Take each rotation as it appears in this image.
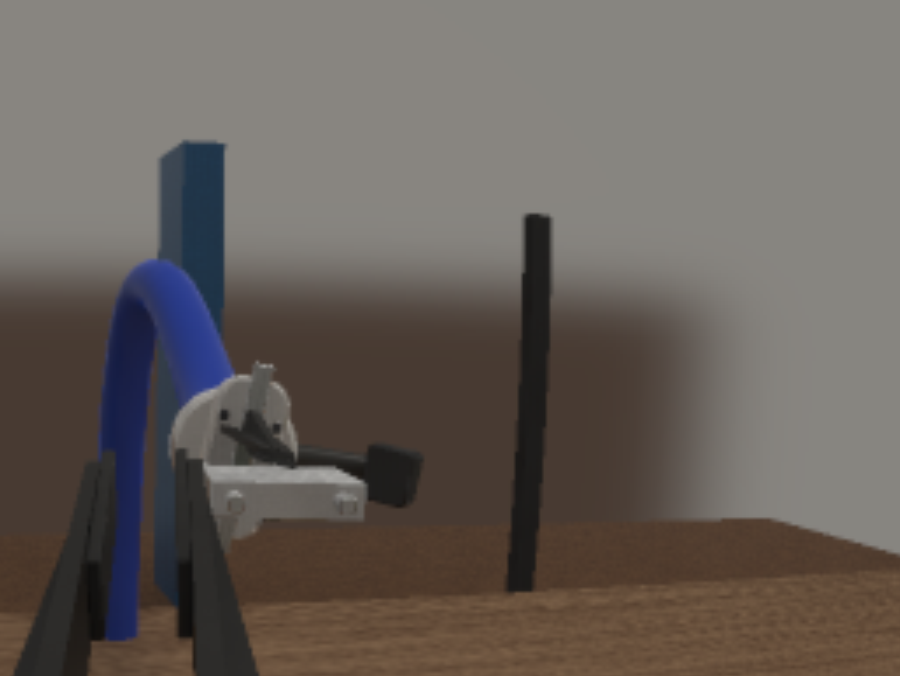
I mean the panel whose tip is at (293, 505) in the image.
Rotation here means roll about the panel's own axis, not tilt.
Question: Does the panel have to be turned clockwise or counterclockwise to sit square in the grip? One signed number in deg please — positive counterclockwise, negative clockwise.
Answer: -12

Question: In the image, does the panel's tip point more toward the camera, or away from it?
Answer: toward
